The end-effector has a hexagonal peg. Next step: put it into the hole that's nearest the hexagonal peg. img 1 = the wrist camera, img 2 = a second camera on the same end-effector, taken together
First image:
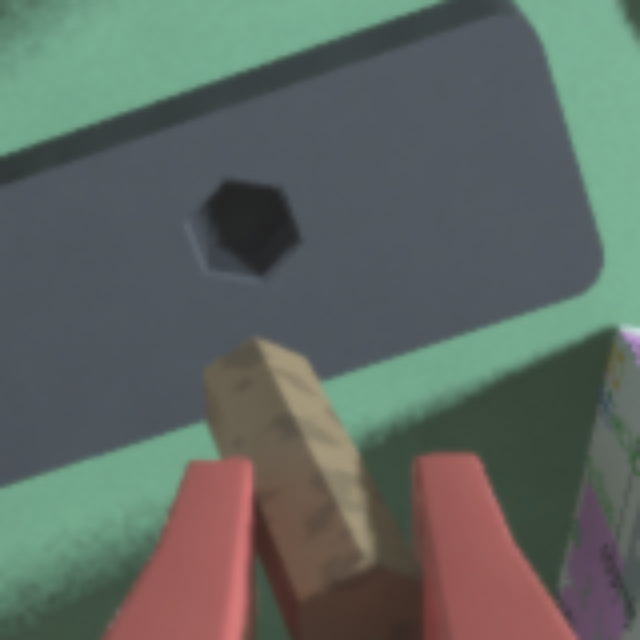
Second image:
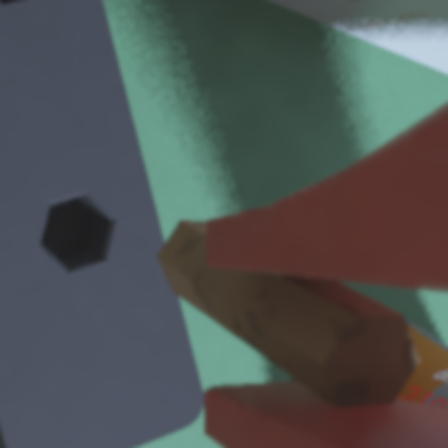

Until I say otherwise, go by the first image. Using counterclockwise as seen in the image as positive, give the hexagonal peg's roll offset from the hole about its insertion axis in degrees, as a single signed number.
-17
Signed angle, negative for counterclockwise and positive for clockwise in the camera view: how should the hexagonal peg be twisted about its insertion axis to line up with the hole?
-17°
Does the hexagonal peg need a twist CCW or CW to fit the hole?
It needs a 17° twist CCW.
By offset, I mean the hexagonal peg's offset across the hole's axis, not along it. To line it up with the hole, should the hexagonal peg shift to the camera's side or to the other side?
the other side
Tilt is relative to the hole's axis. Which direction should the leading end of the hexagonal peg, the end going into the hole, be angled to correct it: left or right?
right
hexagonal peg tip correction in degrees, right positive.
9
